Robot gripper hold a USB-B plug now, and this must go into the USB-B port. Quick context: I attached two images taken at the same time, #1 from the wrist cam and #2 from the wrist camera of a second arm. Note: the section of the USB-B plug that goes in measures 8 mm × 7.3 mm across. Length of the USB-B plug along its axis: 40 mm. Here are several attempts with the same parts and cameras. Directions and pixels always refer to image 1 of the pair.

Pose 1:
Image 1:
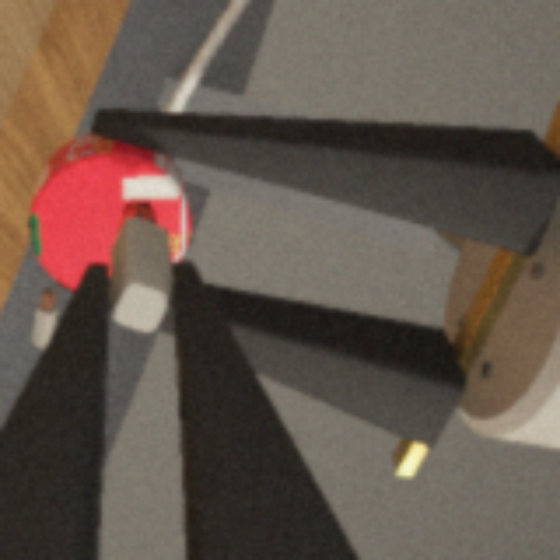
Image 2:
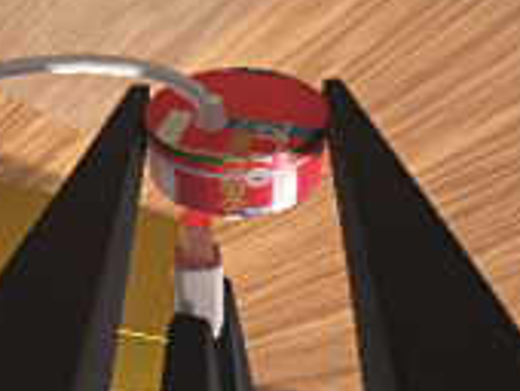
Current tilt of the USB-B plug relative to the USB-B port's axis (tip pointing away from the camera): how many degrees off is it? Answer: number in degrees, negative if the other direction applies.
0
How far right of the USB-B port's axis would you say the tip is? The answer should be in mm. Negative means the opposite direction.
0.1
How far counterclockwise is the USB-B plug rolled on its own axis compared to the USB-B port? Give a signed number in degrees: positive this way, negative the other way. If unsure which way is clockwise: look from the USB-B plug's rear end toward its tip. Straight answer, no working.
-24
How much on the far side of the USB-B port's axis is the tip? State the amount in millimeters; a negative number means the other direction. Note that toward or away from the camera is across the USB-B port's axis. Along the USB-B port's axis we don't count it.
-4.5
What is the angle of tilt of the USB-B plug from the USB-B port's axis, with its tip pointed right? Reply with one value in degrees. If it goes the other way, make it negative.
0
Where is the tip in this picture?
(139, 219)
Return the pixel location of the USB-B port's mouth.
(138, 215)

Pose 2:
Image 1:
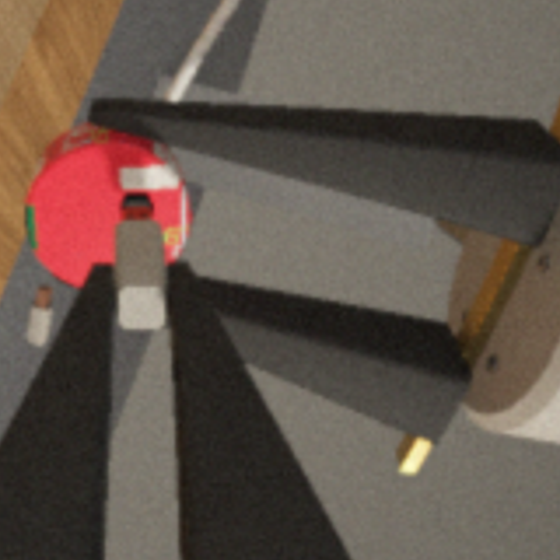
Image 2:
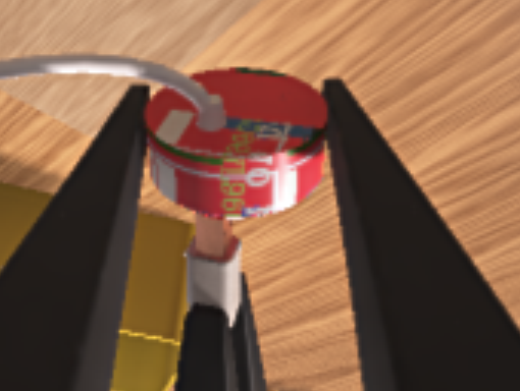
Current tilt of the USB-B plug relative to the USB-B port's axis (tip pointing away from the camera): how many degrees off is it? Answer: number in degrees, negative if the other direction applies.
0
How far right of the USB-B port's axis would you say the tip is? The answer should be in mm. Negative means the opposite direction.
0.0
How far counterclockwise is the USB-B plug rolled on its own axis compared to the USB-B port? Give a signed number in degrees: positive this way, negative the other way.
0
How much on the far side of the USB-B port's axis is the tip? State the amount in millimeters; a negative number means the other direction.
-0.1
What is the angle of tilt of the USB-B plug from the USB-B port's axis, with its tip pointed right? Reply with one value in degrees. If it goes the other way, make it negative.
0
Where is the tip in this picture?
(137, 219)
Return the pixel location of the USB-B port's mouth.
(136, 206)

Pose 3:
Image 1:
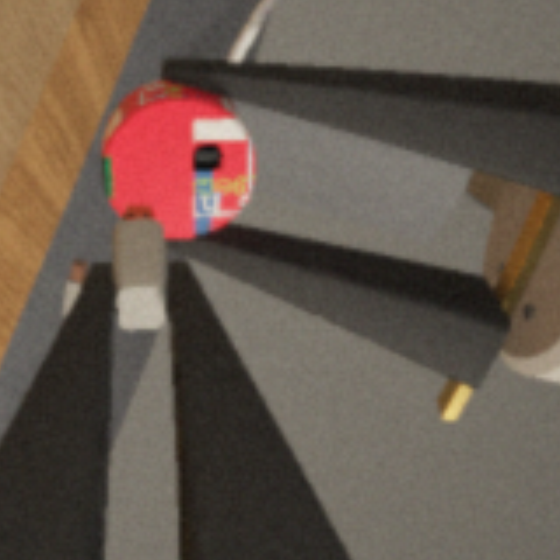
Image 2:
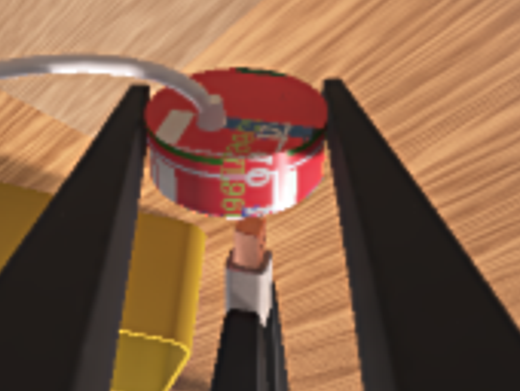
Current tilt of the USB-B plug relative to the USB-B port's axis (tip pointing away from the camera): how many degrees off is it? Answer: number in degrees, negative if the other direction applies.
0
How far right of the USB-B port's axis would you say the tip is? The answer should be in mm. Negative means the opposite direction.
-18.9
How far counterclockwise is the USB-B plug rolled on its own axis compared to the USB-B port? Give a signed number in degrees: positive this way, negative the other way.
0
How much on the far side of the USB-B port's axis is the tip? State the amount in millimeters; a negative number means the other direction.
2.2
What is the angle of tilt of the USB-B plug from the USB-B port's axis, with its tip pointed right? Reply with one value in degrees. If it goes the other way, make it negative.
0
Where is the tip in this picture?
(139, 218)
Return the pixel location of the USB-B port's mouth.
(207, 157)
